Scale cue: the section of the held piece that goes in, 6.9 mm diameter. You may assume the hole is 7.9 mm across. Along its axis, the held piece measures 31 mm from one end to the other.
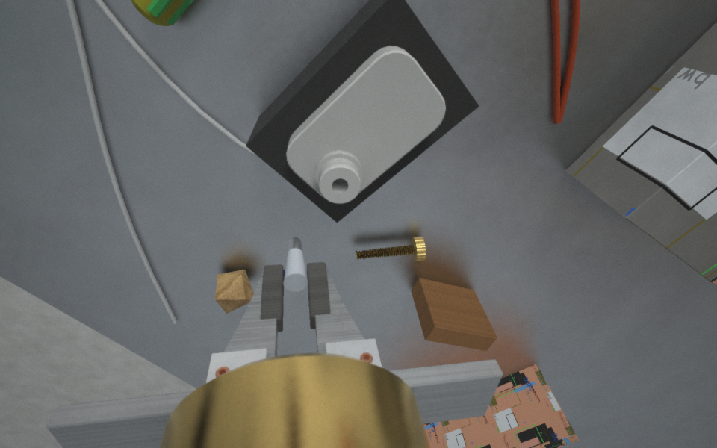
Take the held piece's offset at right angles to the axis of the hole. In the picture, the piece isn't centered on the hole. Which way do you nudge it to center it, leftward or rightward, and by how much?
Rightward, 21 mm
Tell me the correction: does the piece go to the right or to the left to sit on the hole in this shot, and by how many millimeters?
To the right, 21 millimeters
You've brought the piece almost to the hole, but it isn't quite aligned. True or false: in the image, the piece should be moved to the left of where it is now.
False
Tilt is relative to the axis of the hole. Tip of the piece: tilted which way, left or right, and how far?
4° to the left
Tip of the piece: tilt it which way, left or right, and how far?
4° to the right
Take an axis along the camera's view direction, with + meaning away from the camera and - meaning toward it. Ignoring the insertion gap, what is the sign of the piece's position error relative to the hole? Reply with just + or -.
+
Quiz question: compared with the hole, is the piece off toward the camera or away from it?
Away from it
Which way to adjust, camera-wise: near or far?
Near.
